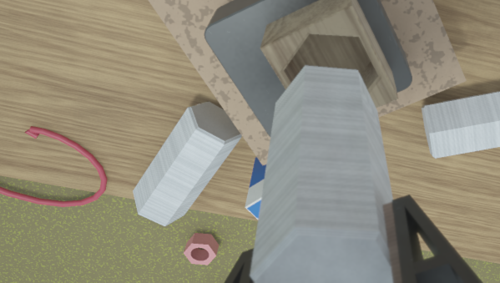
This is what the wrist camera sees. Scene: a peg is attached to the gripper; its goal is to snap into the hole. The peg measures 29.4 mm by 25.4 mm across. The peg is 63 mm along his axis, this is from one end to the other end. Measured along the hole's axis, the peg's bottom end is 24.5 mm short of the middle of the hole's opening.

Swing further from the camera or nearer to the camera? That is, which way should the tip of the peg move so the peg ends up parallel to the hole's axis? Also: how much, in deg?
1° further
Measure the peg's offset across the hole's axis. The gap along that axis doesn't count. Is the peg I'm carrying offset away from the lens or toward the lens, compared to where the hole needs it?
It's offset toward the lens.
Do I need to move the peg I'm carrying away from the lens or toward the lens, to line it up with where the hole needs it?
I need to move it away from the lens.
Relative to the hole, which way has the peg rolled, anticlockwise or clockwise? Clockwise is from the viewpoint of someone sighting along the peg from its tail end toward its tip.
Clockwise
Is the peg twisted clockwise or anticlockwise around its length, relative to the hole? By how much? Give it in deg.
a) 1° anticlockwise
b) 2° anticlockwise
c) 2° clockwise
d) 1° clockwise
c
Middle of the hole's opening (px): (331, 74)
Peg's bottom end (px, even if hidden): (326, 105)
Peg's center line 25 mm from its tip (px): (327, 157)
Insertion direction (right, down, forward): [-0.02, -0.47, 0.88]
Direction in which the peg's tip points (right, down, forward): [-0.04, -0.48, 0.87]
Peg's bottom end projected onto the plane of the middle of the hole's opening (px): (327, 67)
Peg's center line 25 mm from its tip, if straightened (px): (326, 156)
